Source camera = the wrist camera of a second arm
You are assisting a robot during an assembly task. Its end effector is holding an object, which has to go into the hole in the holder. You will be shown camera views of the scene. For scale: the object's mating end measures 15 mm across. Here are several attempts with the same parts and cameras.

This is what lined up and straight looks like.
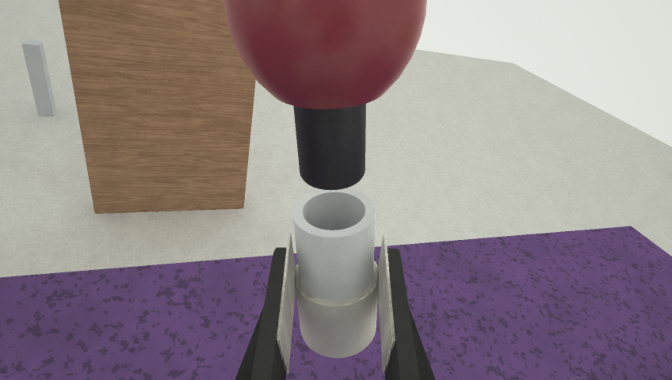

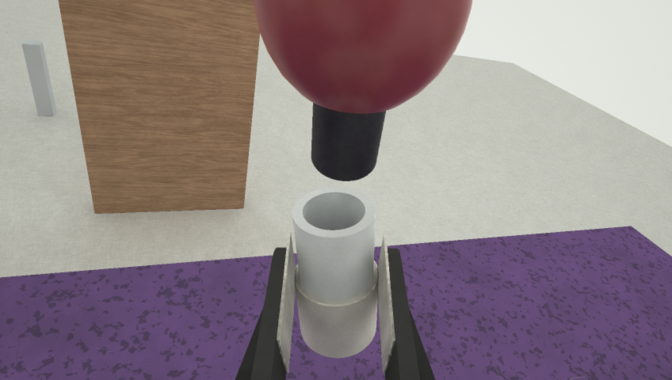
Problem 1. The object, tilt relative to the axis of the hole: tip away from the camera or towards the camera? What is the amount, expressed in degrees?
11° away
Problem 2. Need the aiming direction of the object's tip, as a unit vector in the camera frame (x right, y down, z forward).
[-0.08, 0.71, 0.70]

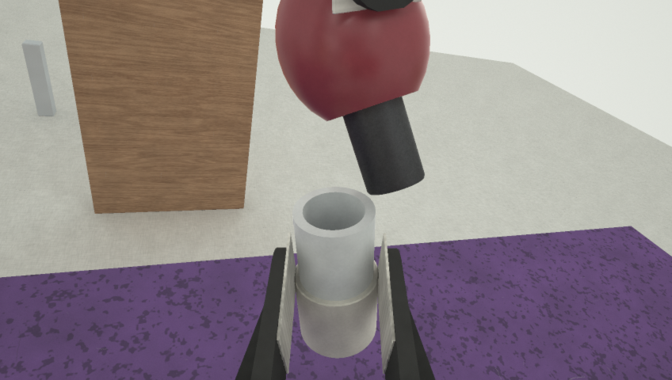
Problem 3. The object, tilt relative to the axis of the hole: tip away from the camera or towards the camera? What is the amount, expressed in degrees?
23° towards
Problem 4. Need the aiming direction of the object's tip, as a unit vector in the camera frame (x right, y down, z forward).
[0.31, 0.93, 0.17]

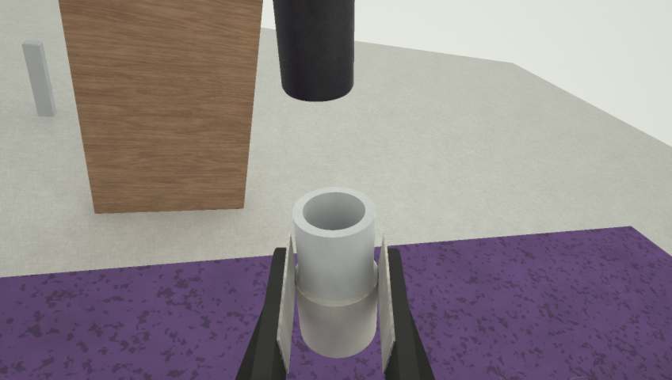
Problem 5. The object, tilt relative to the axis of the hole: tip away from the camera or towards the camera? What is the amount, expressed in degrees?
4° away
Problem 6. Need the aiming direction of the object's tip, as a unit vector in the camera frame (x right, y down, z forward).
[0.00, 0.78, 0.62]

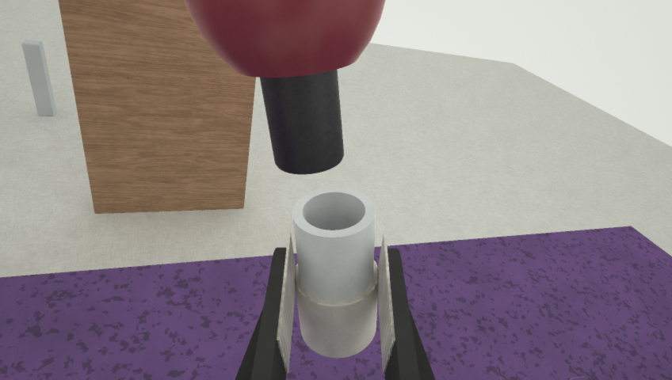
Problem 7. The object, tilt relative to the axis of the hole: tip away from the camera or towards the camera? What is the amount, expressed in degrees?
5° towards
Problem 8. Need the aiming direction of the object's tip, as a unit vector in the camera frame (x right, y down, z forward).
[0.08, 0.87, 0.49]
